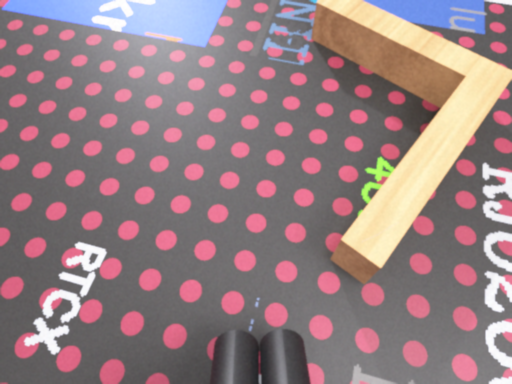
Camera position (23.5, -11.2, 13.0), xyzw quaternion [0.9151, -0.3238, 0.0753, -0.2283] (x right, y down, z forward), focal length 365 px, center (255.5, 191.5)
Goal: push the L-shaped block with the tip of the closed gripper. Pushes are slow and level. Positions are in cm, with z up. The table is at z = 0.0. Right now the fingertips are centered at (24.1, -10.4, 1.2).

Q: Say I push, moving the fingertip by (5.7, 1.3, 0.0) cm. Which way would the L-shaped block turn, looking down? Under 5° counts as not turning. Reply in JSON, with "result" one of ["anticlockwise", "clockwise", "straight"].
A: {"result": "straight"}

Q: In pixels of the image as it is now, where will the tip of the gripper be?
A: (359, 209)

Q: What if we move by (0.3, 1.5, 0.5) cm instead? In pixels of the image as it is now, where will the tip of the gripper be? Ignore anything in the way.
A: (235, 299)

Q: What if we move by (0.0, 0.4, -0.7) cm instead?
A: (251, 339)
